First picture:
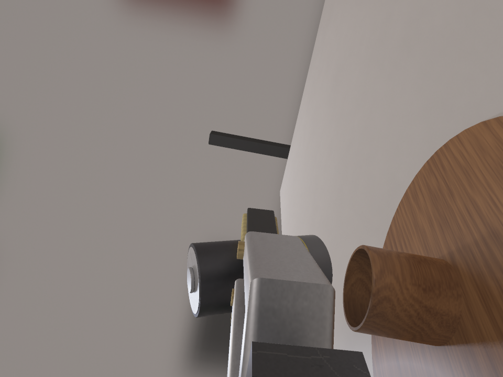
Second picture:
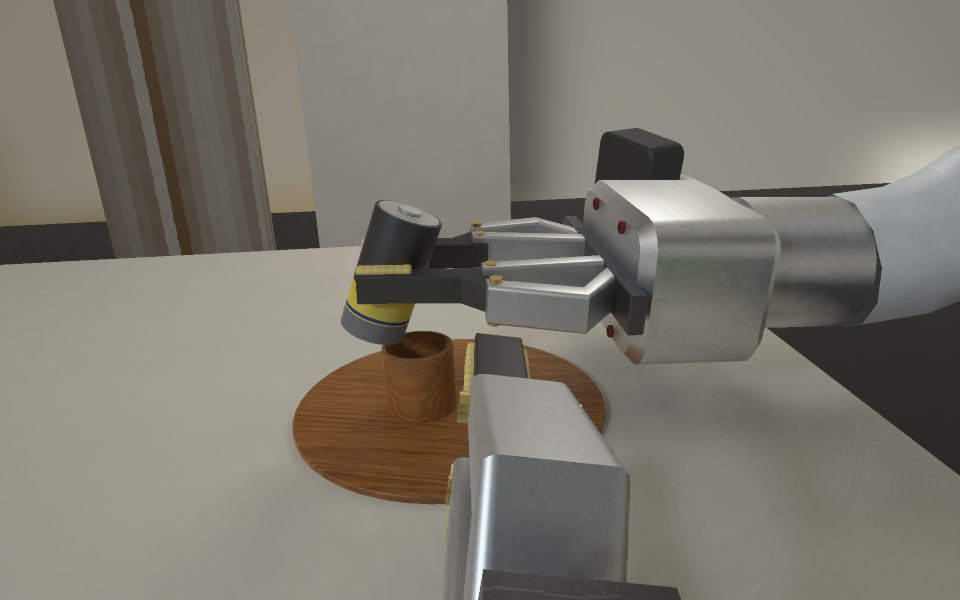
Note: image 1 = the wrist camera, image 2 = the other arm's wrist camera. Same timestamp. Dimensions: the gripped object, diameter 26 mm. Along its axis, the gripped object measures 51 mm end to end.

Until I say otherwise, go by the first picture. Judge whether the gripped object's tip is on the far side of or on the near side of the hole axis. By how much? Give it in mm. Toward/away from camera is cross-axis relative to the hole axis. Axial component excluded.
17.9 mm to the far side
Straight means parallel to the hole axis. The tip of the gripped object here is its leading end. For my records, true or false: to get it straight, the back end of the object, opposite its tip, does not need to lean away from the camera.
False
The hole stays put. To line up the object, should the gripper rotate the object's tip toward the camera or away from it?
Rotate the tip 16.1° toward the camera.
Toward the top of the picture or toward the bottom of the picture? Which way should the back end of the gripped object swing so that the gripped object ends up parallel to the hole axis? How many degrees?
14.2 deg up
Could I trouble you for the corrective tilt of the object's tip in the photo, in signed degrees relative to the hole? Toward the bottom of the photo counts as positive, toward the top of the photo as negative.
+14.2°
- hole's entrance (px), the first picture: (356, 286)
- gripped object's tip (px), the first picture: (315, 267)
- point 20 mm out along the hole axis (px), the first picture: (301, 276)
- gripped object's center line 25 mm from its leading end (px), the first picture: (257, 273)
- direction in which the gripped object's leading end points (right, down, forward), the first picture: [0.94, -0.02, 0.33]
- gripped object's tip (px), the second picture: (372, 328)
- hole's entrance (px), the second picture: (417, 344)
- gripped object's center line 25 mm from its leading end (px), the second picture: (390, 272)
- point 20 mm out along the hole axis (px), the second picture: (414, 299)
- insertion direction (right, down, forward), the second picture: [0.03, 0.94, 0.35]
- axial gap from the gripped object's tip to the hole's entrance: 11.1 mm
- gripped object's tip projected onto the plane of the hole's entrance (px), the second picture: (374, 354)
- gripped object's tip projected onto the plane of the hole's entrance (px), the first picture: (342, 271)
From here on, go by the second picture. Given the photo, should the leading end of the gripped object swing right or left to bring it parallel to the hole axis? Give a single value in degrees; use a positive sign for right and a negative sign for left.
21.0
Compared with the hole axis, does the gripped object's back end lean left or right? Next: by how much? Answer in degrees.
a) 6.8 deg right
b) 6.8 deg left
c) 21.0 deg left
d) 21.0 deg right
d
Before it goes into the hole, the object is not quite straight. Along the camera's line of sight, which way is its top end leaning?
Toward the camera
